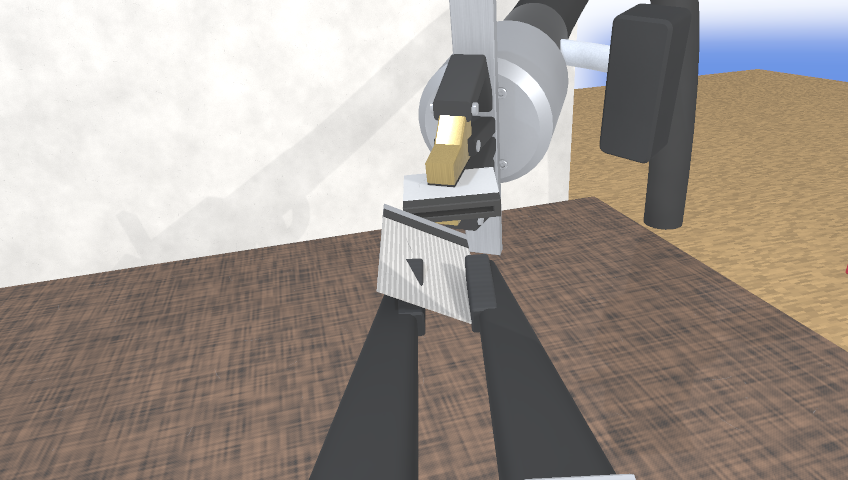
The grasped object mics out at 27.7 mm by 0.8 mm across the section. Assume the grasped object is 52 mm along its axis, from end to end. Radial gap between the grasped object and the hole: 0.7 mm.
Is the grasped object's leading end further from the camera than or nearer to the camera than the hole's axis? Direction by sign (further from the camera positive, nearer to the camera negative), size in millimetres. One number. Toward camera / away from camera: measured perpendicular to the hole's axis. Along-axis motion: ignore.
-9.6
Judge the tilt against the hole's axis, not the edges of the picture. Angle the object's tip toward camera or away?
toward
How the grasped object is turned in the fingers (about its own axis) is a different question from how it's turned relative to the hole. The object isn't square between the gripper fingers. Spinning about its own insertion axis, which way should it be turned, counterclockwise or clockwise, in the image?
counterclockwise
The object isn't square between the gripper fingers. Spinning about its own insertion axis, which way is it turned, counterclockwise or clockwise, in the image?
clockwise
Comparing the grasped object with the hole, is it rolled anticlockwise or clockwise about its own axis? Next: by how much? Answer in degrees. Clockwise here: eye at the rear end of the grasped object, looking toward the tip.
clockwise, 29°
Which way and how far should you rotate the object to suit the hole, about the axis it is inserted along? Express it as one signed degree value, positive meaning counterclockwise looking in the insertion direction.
+29°
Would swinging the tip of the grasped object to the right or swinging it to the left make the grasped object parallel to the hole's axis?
right
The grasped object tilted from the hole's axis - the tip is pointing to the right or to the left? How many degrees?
left, 2°
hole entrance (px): (452,212)
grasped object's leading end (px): (425,220)
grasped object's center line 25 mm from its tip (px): (428,256)
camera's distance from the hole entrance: 19.2 cm
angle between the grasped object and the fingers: 9°
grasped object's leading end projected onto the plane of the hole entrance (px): (424,190)
